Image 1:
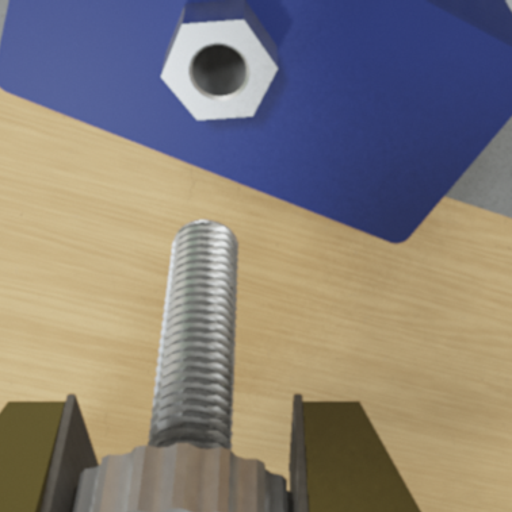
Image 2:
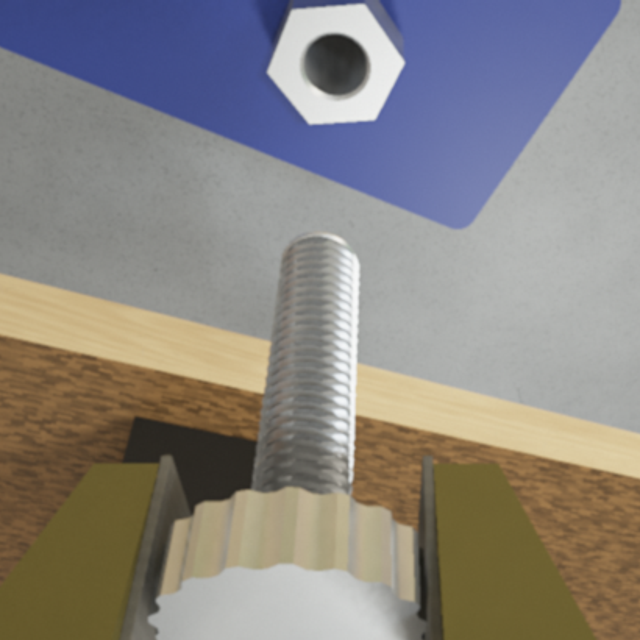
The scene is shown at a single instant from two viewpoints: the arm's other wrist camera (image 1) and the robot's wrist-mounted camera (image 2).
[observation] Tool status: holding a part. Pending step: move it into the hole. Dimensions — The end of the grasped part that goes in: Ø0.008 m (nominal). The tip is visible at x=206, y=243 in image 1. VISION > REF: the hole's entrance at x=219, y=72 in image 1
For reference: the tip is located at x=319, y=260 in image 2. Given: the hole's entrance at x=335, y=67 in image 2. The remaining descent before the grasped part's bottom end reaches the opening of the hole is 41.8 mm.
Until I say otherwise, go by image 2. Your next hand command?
It's lined up and straight, so slide it straight in.
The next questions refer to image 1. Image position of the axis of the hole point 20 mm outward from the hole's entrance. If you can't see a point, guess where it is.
x=213, y=141
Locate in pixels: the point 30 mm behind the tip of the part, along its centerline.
x=189, y=458
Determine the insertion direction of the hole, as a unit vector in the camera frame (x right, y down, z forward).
[0.00, -0.74, 0.67]
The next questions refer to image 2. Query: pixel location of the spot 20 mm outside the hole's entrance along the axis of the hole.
x=329, y=146
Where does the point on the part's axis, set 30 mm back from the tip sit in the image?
x=300, y=510
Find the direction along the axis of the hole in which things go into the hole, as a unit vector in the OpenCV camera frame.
[0.00, -0.74, 0.67]
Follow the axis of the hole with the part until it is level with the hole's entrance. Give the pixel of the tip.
x=335, y=66
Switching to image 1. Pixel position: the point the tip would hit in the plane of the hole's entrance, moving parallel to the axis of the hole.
x=219, y=73
